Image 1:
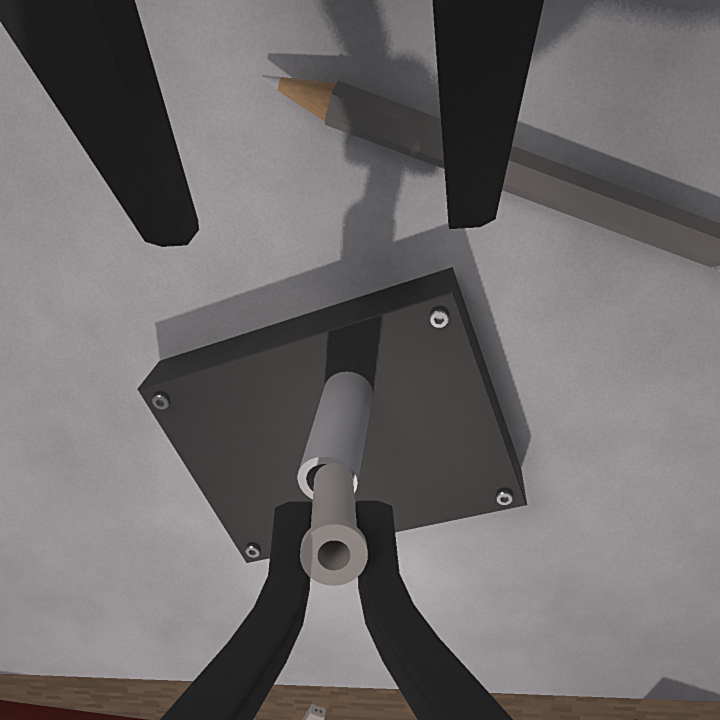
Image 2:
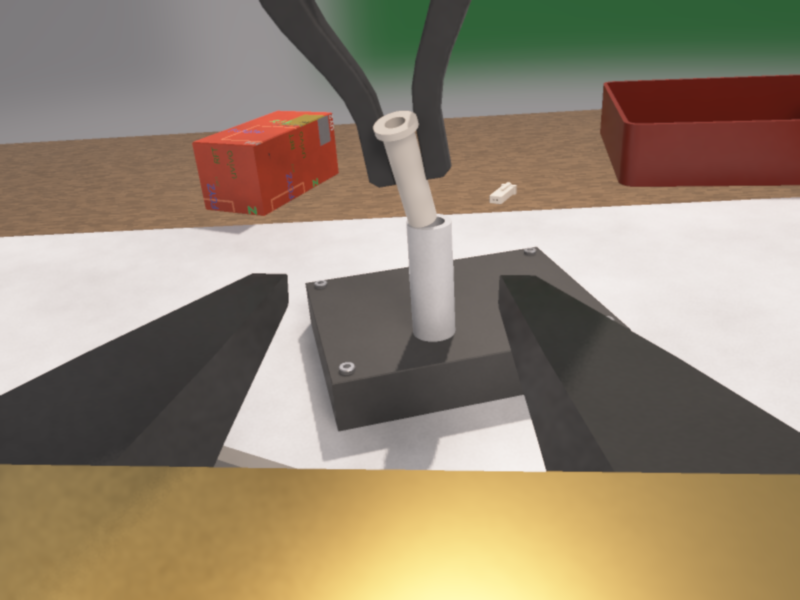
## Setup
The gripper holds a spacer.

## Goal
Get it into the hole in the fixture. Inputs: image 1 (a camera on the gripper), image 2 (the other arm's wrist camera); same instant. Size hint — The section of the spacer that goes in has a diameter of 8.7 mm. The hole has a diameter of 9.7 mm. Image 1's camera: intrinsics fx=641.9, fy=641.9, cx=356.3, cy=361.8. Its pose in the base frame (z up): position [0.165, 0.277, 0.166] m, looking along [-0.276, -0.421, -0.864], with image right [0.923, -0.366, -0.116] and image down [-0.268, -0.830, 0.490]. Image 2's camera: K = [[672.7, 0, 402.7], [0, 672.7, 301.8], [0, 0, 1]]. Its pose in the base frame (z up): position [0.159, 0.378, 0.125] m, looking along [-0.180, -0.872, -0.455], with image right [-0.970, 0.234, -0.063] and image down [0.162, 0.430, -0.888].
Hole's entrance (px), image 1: [327, 480]
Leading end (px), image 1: [333, 481]
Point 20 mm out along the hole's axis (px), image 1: [311, 546]
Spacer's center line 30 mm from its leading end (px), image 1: [333, 550]
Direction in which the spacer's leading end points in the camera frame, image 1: [-0.04, -0.22, 0.97]
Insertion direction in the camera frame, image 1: [0.12, -0.49, 0.86]
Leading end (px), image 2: [422, 218]
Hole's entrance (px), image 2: [428, 221]
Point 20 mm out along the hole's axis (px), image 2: [425, 154]
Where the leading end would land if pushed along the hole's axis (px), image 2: [422, 223]
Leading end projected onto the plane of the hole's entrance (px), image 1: [334, 477]
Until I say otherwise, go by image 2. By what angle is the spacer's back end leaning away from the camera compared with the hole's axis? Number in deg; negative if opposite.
-16
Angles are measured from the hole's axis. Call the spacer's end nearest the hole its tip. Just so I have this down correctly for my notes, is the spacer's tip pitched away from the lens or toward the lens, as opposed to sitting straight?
Away
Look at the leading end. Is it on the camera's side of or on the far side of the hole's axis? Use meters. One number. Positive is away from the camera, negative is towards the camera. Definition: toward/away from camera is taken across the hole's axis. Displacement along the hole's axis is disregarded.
-0.001
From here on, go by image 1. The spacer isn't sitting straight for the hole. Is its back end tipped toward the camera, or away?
Toward
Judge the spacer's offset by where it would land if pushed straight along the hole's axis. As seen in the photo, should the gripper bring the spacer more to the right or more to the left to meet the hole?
It should bring it more to the left.
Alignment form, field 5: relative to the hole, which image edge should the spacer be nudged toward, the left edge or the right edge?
Left edge
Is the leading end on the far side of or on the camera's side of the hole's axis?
Camera's side
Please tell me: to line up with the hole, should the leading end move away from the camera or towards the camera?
Away
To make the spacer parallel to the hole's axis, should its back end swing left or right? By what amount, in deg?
Left, 5 degrees
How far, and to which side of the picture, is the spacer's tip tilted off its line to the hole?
5° to the left
